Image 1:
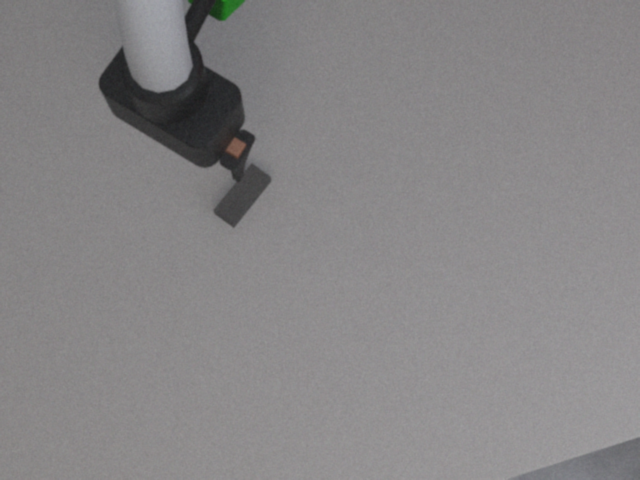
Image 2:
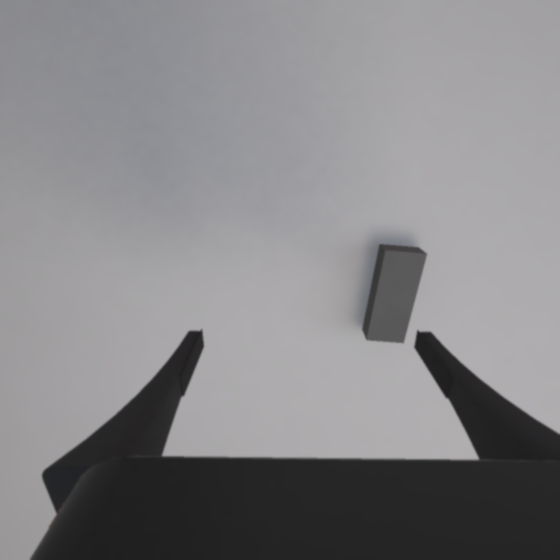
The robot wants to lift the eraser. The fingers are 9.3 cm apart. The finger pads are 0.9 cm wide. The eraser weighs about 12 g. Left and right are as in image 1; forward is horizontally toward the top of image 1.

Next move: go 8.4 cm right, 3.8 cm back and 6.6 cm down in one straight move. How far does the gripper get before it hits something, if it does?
About 9.3 cm
